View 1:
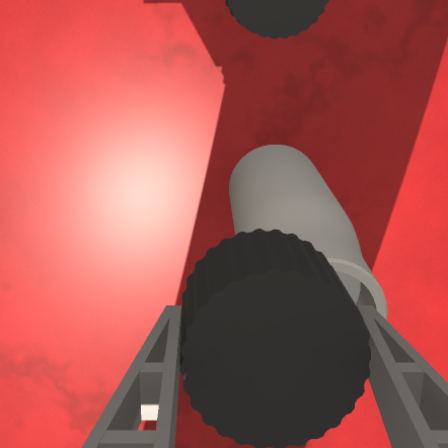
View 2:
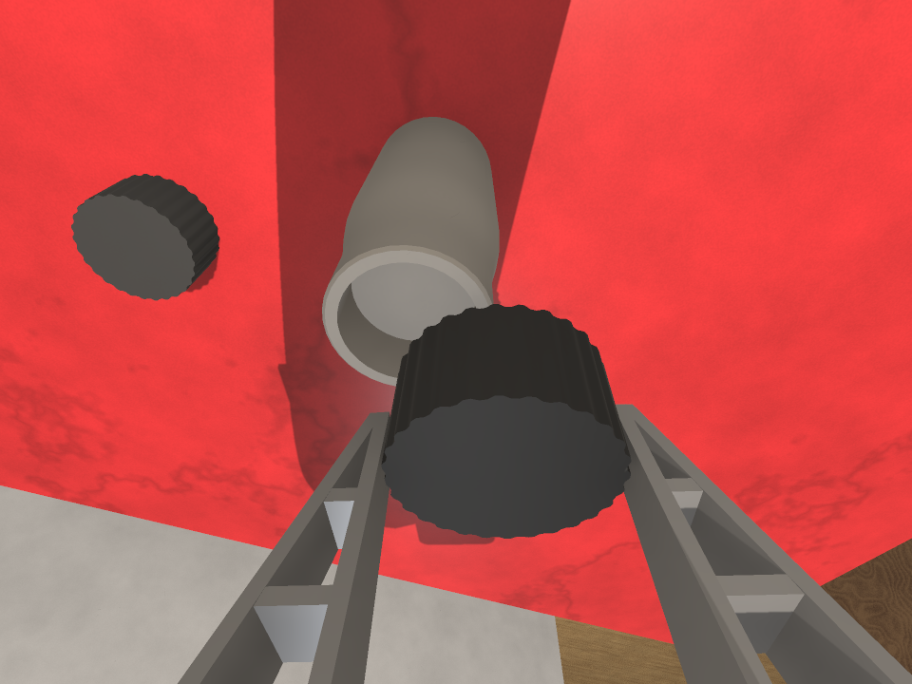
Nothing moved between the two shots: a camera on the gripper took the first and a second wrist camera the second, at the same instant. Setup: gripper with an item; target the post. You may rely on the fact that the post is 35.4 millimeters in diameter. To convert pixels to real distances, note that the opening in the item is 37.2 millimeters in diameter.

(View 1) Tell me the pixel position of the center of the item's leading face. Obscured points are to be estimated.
(262, 305)
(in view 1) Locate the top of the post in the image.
(324, 318)
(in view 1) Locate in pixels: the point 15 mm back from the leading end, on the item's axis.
(271, 342)
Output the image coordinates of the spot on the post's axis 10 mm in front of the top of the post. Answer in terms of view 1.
(334, 343)
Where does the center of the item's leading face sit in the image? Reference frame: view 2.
(499, 386)
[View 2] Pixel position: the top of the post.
(408, 326)
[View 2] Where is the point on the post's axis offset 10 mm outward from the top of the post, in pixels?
(403, 356)
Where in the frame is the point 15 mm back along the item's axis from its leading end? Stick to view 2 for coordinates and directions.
(502, 447)
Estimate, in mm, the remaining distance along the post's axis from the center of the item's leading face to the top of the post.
8.1 mm
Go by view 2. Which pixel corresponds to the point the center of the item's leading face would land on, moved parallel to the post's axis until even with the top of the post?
(497, 360)
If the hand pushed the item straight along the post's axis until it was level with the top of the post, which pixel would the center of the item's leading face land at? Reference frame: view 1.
(258, 287)
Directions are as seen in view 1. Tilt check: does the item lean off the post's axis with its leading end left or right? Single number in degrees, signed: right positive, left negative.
-2
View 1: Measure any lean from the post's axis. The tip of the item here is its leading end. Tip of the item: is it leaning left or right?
Left.
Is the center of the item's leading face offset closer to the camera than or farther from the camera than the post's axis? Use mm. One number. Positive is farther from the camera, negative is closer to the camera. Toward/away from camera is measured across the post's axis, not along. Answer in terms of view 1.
-14.5
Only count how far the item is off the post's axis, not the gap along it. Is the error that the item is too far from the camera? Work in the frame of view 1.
No
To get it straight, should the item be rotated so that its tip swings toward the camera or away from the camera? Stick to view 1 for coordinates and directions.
Toward the camera
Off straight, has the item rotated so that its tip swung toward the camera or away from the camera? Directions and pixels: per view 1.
Away from the camera
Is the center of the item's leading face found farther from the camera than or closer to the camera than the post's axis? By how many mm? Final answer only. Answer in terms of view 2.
8.2 mm farther
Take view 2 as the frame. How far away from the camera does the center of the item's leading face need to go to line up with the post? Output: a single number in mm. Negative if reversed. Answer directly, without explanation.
-8.2
